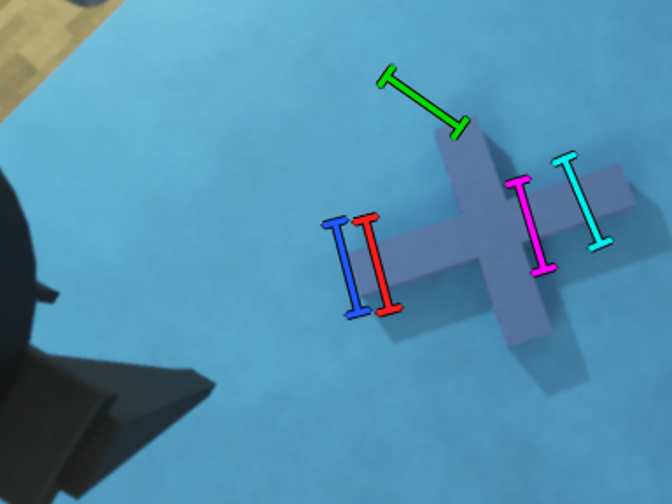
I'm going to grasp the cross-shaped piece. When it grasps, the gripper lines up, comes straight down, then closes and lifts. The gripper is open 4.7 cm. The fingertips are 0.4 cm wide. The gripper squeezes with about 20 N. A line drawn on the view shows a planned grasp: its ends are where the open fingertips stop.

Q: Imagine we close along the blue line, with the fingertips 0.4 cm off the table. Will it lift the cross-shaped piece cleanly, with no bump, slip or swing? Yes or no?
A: No
